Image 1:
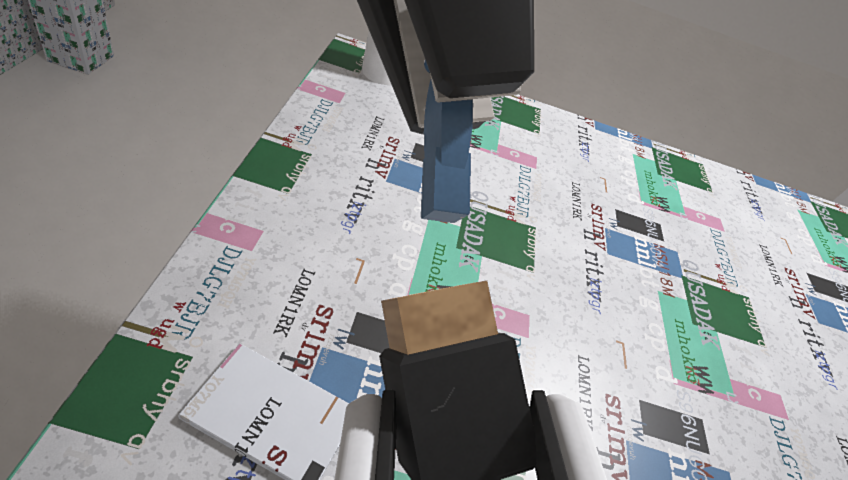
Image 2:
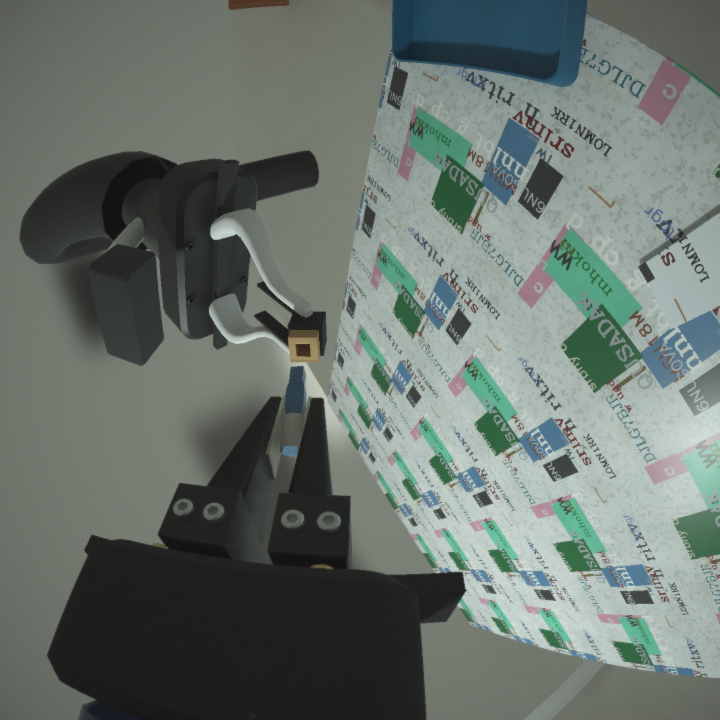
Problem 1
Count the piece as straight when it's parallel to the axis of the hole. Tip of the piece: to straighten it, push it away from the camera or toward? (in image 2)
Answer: Away
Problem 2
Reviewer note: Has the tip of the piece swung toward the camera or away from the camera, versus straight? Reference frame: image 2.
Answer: The tip has swung 13° toward the camera.
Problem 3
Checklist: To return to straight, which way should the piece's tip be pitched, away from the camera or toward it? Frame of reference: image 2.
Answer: The tip should be pitched 13° away from the camera.
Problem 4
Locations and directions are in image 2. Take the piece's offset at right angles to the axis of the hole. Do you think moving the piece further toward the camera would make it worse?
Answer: No
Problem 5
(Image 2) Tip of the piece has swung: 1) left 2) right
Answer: 1
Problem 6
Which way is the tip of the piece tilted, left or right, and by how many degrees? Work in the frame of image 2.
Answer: Left, 8 degrees
